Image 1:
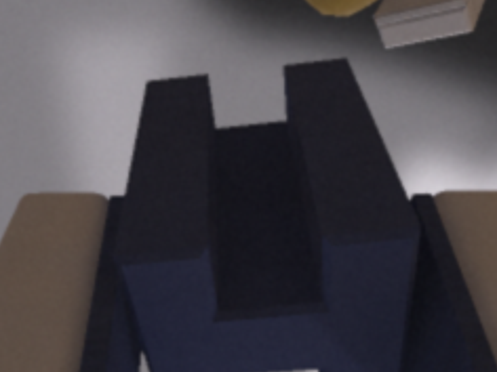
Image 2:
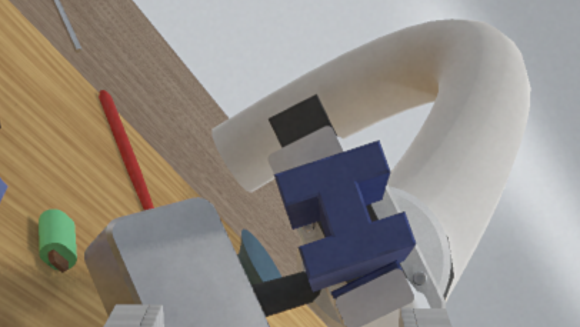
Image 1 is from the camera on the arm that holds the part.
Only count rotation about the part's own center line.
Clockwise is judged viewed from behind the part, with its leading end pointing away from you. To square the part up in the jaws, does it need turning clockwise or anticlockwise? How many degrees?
clockwise, 7°

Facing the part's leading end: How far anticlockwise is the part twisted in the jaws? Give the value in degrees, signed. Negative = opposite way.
-7
